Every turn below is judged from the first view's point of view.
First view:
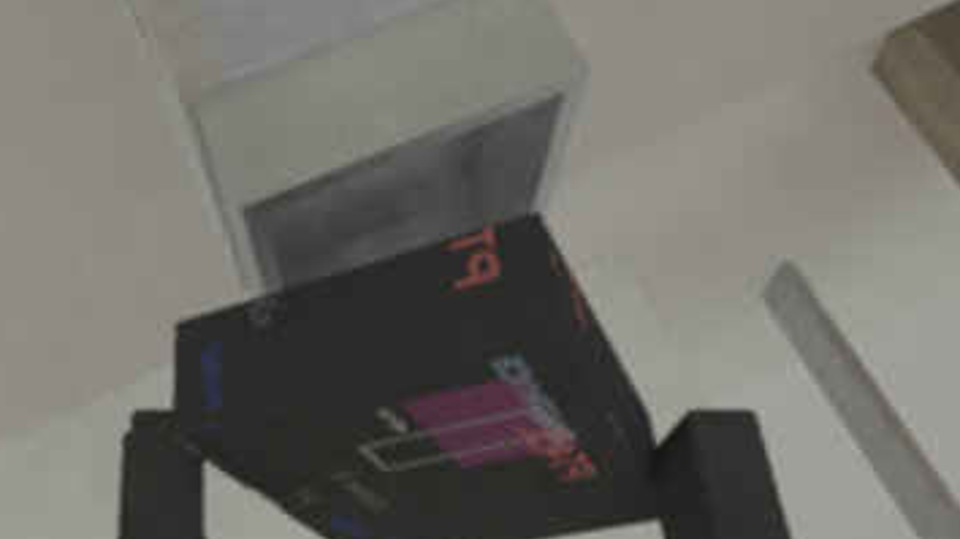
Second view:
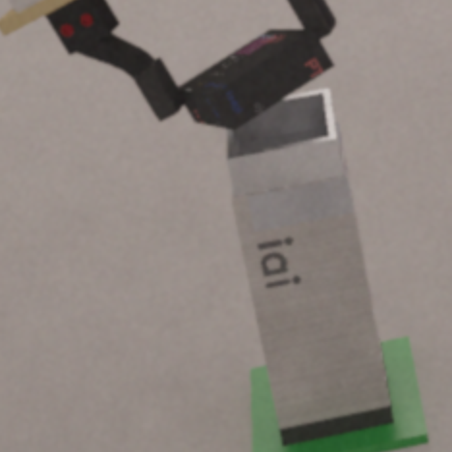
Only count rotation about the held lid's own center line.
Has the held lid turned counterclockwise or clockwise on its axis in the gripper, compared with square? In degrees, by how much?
Counterclockwise, 30.4°
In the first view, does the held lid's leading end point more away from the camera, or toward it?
Away
